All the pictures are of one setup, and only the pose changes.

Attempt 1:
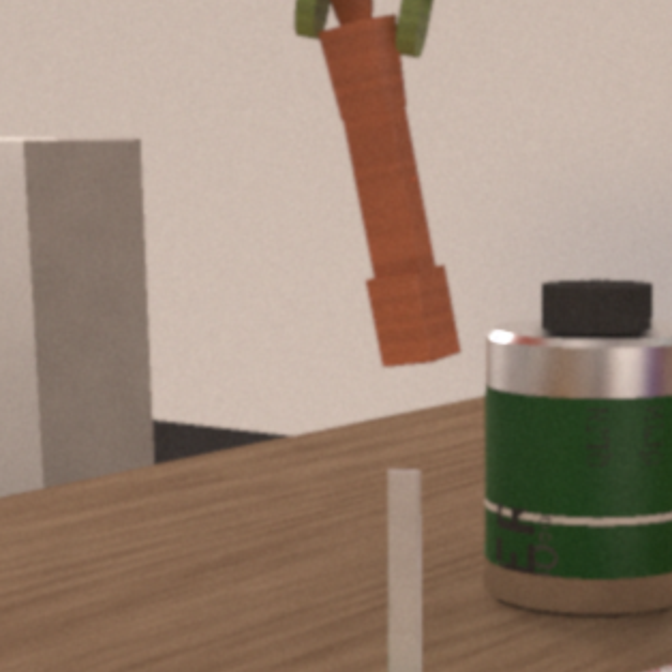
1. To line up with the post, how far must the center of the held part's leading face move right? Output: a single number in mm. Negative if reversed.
-3.7
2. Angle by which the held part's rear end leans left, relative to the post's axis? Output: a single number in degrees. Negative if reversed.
11
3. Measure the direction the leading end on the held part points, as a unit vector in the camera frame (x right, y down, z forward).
[0.19, 0.95, 0.26]

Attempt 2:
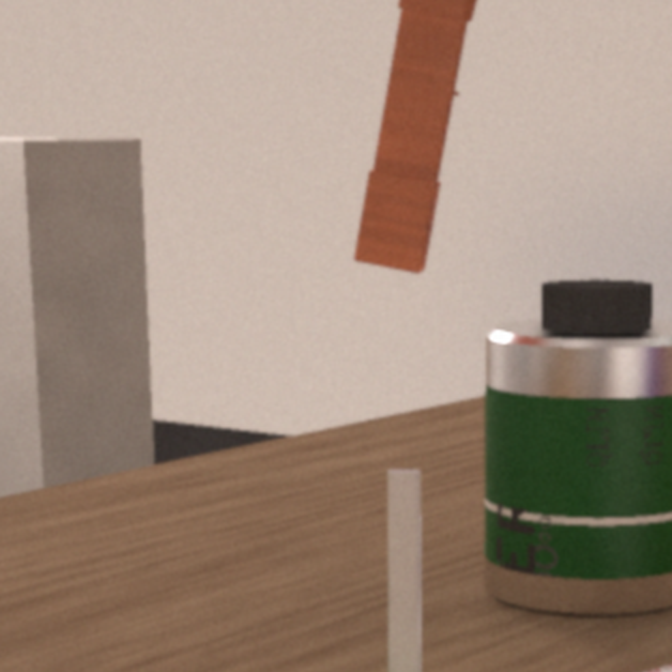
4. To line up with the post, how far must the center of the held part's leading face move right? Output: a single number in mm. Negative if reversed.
2.8
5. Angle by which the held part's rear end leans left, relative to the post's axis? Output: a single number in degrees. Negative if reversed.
-11
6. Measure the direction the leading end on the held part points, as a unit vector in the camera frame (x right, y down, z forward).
[-0.18, 0.94, 0.29]

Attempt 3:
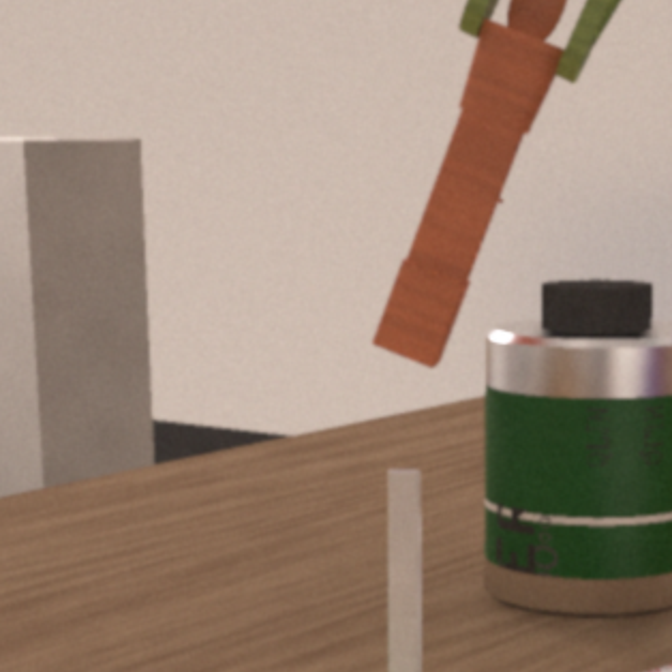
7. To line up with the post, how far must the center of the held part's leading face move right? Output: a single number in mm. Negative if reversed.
-0.5
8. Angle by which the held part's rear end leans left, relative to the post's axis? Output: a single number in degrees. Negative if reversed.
-21
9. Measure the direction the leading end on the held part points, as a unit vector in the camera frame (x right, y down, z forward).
[-0.35, 0.88, 0.31]

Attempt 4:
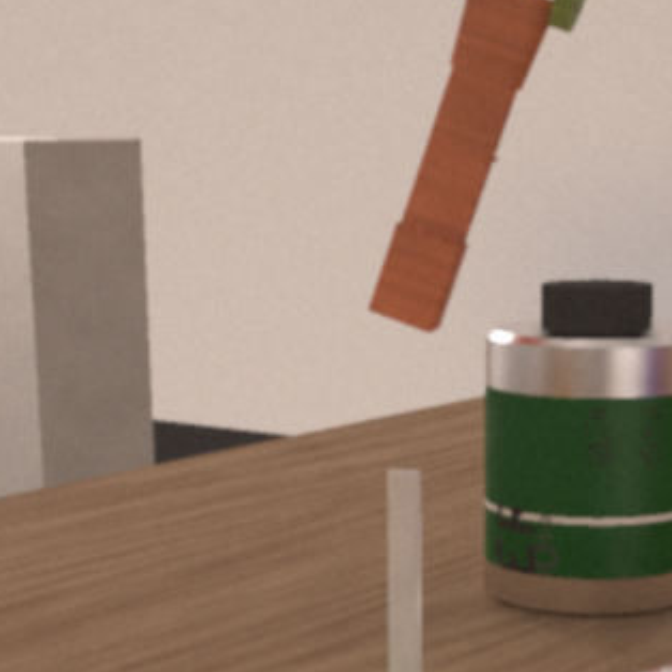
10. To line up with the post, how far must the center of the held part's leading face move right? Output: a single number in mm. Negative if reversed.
-0.1
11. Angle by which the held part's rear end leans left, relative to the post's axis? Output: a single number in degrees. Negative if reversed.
-19
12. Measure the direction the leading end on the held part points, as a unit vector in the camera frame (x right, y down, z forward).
[-0.32, 0.89, 0.33]

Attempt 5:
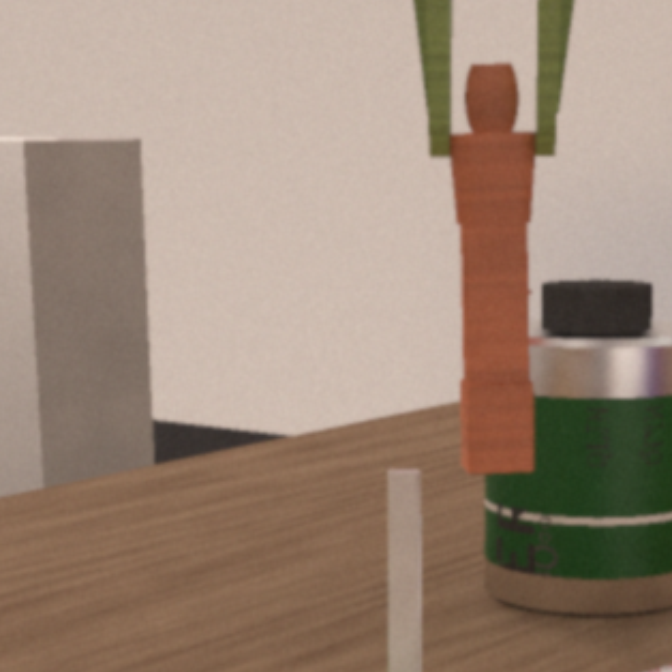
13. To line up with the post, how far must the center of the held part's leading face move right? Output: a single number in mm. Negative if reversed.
-19.3
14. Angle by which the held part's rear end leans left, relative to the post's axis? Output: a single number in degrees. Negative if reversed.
1
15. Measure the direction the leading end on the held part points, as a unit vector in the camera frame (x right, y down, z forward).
[0.03, 0.96, 0.29]
